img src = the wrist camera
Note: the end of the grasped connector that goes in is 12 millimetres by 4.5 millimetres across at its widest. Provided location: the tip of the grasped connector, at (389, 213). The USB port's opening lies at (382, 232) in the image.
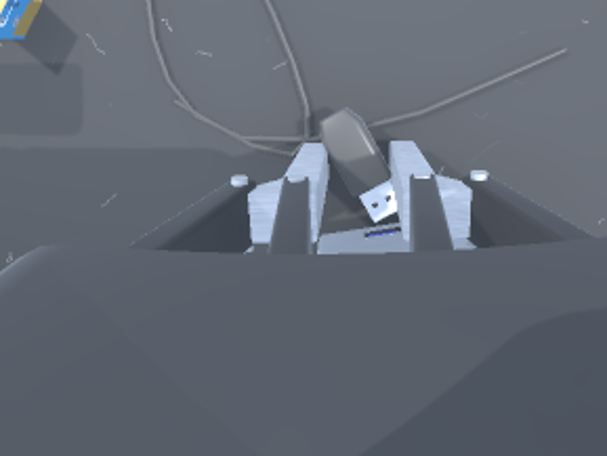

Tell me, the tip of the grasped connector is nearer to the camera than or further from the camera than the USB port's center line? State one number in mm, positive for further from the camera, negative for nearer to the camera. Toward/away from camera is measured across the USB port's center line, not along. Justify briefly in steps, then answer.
Tip at (389, 213), USB port at (382, 232)
Gap along the axis ≈ 3.0 mm
Pushed straight in, it lands at (390, 220)
Its miss has a component of 9.9 px further from the camera
Scale that way ≈ 1.0 px/mm
Offset = 9.9 / 1.0 = 9.9 mm
Final answer: 9.9

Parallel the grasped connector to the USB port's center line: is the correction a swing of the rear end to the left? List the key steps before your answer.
Tip at (389, 213)
30 mm back along its center line: (347, 141)
If it were straight, that would be at (376, 131)
The difference has a component of 29.5 px to the left
At about 2.91 px/mm, that's 29.5 / 2.91 = 10.1 mm
Its rear end leans asin(10.1 / 30) = 20° that way, so its tip points to the right
Final answer: No
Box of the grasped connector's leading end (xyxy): [374, 203, 404, 223]
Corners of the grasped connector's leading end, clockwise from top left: (374, 218), (403, 203), (404, 207), (374, 223)
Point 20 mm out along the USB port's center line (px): (373, 176)
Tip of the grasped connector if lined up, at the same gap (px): (381, 224)
